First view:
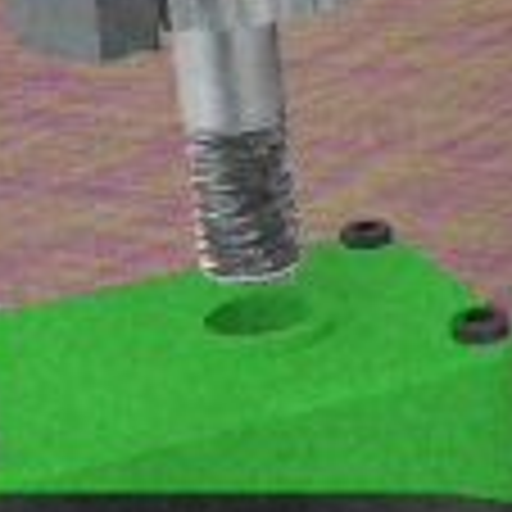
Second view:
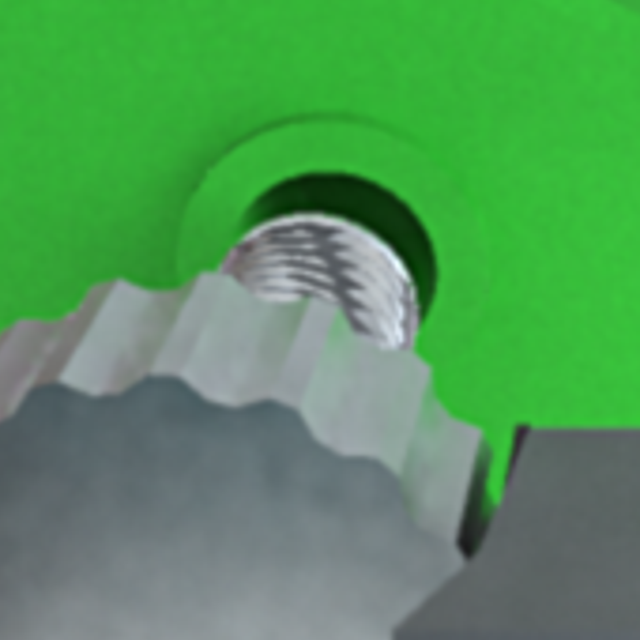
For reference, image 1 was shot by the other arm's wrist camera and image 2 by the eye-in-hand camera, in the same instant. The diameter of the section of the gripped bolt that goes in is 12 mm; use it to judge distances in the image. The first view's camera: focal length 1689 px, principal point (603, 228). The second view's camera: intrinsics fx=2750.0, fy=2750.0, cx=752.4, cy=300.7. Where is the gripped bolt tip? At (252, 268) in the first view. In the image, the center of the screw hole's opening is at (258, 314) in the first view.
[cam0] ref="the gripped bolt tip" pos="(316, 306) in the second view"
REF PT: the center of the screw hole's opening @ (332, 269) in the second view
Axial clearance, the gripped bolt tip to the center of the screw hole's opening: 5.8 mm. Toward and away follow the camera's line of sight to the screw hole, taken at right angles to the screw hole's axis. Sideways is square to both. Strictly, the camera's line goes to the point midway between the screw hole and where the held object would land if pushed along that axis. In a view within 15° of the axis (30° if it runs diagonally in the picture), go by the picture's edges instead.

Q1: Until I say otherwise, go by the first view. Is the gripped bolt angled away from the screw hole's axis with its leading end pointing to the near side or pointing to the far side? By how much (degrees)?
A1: 0°
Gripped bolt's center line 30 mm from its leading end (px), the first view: (221, 12)
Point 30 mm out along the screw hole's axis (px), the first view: (226, 64)
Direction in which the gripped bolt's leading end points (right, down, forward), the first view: [0.05, 0.94, 0.34]
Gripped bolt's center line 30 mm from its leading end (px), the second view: (217, 548)
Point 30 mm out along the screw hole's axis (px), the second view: (244, 495)
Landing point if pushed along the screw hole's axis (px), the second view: (330, 269)
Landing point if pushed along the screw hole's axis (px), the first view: (258, 314)

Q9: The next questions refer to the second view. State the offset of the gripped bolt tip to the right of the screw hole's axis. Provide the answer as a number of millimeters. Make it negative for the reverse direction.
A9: -0.1
